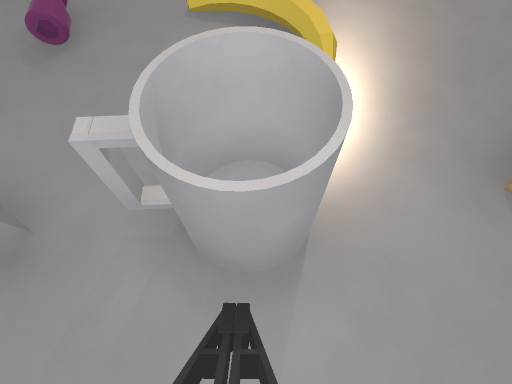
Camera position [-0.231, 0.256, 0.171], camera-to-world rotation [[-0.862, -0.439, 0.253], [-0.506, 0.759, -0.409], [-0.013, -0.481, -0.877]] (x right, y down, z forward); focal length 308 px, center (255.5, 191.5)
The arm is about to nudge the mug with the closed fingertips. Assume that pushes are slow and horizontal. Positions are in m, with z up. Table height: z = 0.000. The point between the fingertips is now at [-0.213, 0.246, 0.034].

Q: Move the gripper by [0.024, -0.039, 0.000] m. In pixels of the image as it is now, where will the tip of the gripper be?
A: [237, 212]

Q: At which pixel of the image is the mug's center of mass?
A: [234, 176]

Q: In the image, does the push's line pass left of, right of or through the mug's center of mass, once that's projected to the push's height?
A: Through it

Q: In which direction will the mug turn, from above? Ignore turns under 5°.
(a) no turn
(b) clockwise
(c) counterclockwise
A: a
